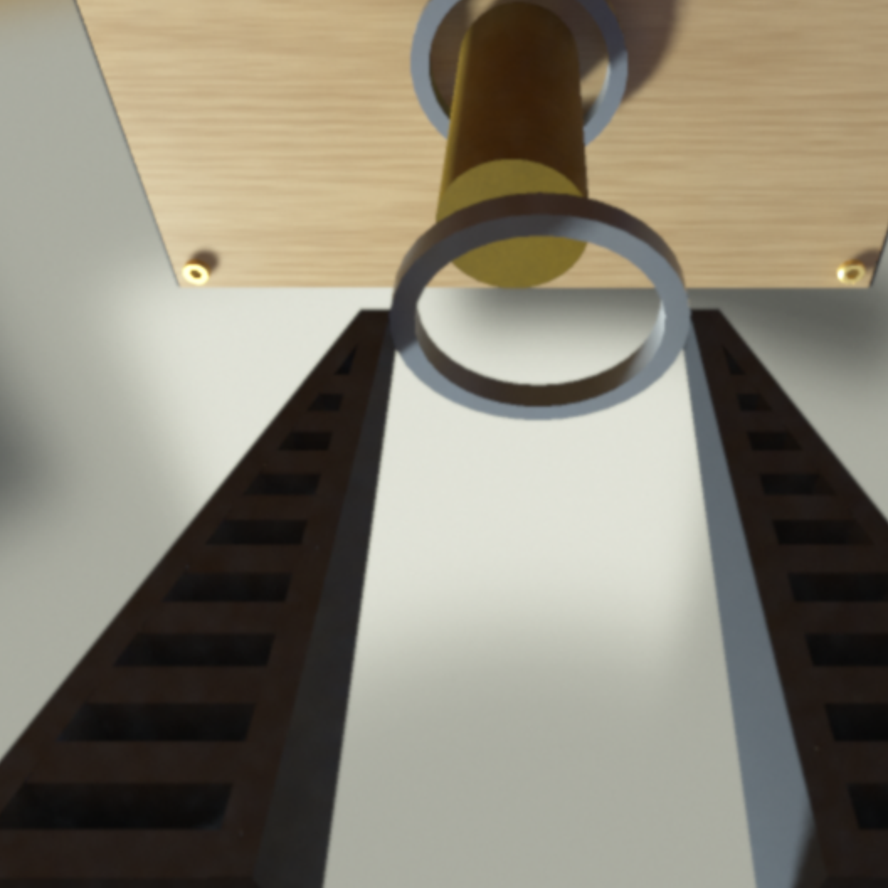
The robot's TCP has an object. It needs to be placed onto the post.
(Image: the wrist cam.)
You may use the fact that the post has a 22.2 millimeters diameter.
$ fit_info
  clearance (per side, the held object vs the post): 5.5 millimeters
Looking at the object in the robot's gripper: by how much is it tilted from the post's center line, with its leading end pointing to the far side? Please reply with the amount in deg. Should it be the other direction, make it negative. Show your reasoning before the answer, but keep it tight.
If it were straight, the object would be seen about 40° from end-on
It's seen about 46° from end-on
Its tail end leans 46 - 40 = 6° to the far side, so its leading end points to the near side
So: -6
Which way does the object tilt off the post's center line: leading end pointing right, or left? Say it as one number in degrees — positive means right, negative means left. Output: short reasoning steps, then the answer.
Leading end at (539, 307)
10 mm back along its center line: (540, 362)
If it were straight, that would be at (539, 357)
The difference has a component of 1.0 px right
At about 7.77 px/mm, that's 1.0 / 7.77 = 0.1 mm
Its tail end leans asin(0.1 / 10) = 1° that way, so its leading end points left
So: -1
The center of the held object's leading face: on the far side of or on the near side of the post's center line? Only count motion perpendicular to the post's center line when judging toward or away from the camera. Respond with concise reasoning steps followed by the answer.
Leading end at (539, 307), post at (513, 228)
Gap along the axis ≈ 12.2 mm
Pushed straight on, it lands at (539, 253)
Its miss has a component of 24.7 px to the far side
Scale that way ≈ 5.67 px/mm
Offset = 24.7 / 5.67 = 4.4 mm
So: Far side
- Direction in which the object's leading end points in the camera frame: [-0.01, -0.76, 0.65]
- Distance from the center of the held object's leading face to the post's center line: 5.8 mm
